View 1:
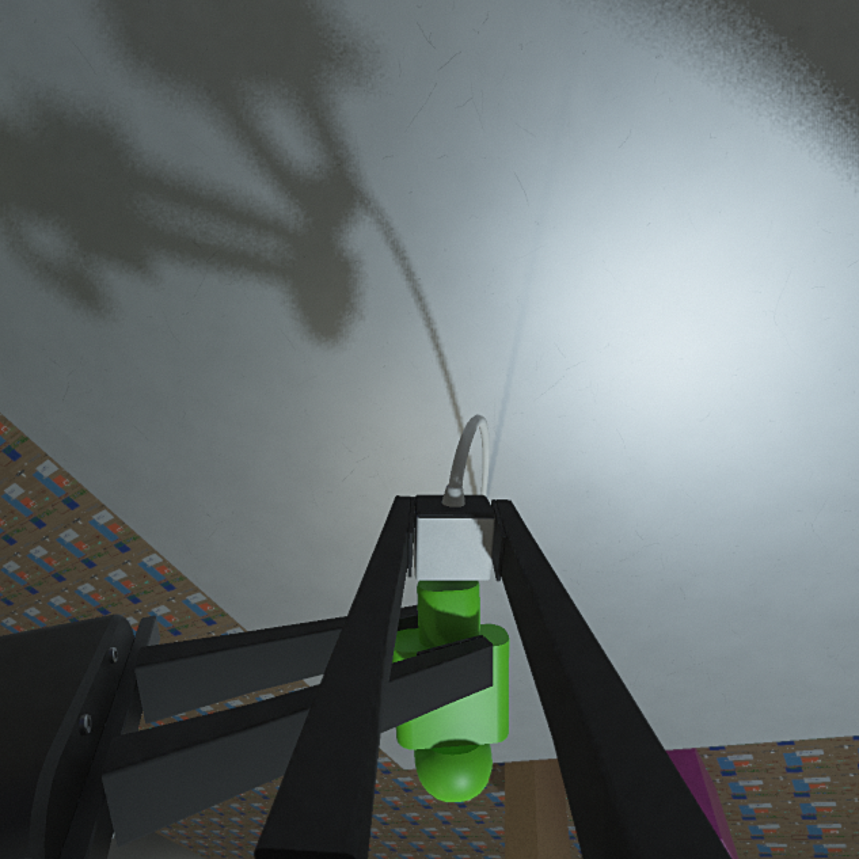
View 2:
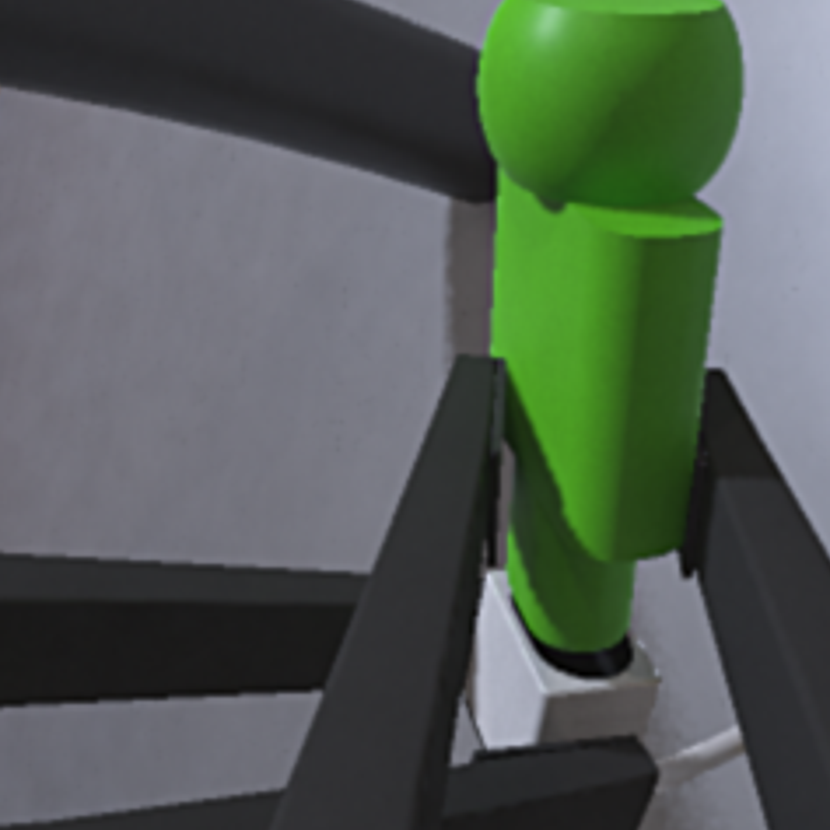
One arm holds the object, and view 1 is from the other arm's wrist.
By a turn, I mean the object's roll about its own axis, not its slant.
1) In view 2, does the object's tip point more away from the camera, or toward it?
away
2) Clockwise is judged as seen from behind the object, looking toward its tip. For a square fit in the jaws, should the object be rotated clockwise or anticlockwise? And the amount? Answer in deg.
18.3° clockwise
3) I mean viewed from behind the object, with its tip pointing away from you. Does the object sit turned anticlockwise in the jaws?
yes
